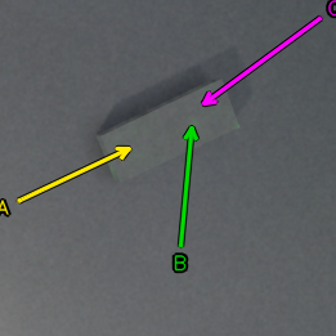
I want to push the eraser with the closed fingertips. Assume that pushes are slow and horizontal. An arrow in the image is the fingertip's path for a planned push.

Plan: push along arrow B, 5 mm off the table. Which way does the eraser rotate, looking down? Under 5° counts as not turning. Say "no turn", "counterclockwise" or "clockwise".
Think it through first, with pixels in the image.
The push goes from [180, 245] to [191, 127].
In the image, it goes mostly up.
The center of mass is at [166, 131].
The push's line passes right of the center of mass.
Pushing up, right of the center of mass, turns it counterclockwise.
Answer: counterclockwise
